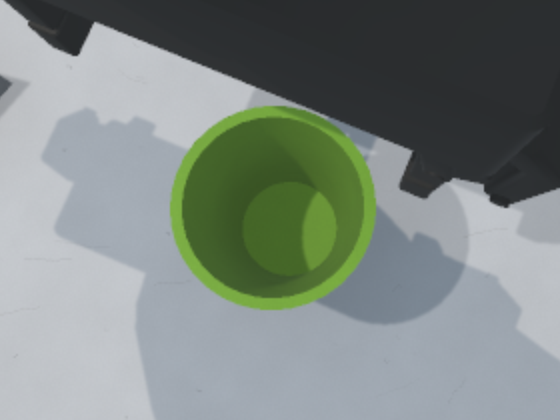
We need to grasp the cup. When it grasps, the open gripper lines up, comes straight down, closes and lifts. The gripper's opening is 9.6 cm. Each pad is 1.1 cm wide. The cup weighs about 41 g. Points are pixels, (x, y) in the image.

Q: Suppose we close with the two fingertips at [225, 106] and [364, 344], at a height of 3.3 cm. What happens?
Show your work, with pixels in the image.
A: Way in: clear.
The fingers overlap it by 4.1 cm from their tips.
Width at the pads: 5.8 cm
Once gripped, the pads press on it head-on.
Weight: about 41 g
Center of mass: [283, 219], 0.3 cm horizontally from the middle of where it's gripped
The pads can hold that.
Answer: It's held firmly, and lifts cleanly.
